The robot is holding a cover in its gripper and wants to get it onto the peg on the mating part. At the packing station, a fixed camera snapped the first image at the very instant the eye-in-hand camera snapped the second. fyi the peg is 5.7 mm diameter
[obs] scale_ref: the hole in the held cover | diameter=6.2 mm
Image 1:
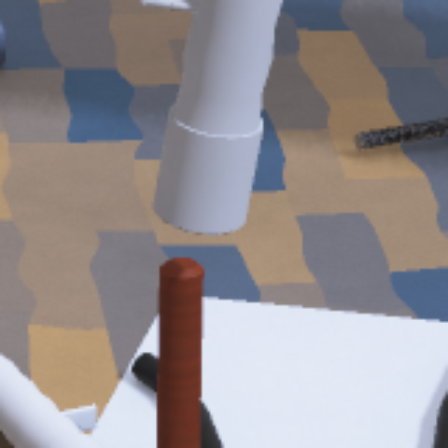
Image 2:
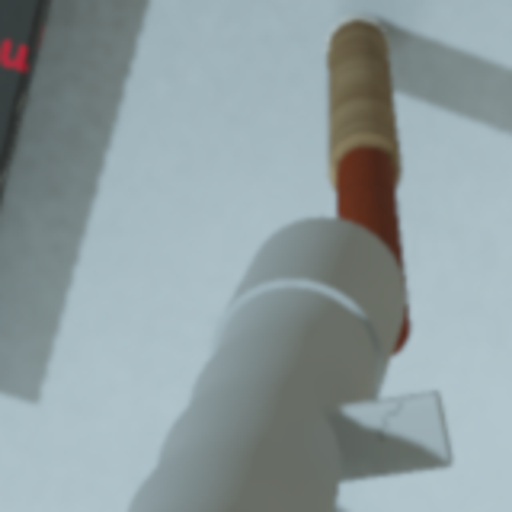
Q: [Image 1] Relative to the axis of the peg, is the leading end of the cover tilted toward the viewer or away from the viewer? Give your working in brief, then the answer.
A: Leading end at (198, 214)
20 mm back along its center line: (225, 67)
If it were straight, that would be at (202, 63)
The difference has a component of 2.3 px toward the viewer
At about 2.82 px/mm, that's 2.3 / 2.82 = 0.8 mm
Its back end leans asin(0.8 / 20) = 2° that way, so its leading end points away from the viewer
So: Away
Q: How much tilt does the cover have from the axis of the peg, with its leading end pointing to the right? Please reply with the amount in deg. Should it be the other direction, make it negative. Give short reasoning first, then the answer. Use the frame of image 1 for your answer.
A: Leading end at (198, 214)
20 mm back along its center line: (225, 67)
If it were straight, that would be at (202, 63)
The difference has a component of 23.6 px to the right
At about 8.29 px/mm, that's 23.6 / 8.29 = 2.8 mm
Its back end leans asin(2.8 / 20) = 8° that way, so its leading end points to the left
So: -8
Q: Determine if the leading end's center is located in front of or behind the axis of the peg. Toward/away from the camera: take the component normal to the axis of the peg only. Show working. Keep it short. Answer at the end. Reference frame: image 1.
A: Image 1: leading end at (198, 214), peg at (181, 263)
Image 2: leading end at (326, 295), peg at (375, 331)
Let g be the gap along the axis, d the offset away from image 1's camera, and s the offset to the right in image 1
s ≈ 2.0 mm
In image 1 it looks 6.2 mm out along the axis: 0.92 g + 0.4 d = 6.2
In image 2 it looks -2.8 mm out along the axis: 0.36 g + 0.92 d + 0.17 s = -2.8
Solving: g = 9.9 mm, d = -7.3 mm
So: In front
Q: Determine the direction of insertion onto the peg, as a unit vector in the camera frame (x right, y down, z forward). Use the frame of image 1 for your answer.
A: [0.05, 0.89, 0.45]
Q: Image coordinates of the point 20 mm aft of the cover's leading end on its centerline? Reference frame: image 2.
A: (279, 404)
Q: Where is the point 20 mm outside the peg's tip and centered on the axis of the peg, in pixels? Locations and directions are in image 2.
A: (381, 438)
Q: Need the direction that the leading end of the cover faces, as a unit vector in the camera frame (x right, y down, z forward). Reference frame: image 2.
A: [0.15, -0.53, 0.83]
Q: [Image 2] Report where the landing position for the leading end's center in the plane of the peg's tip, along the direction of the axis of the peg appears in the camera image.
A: (326, 248)
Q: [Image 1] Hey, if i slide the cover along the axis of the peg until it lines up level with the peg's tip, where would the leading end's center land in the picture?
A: (197, 287)
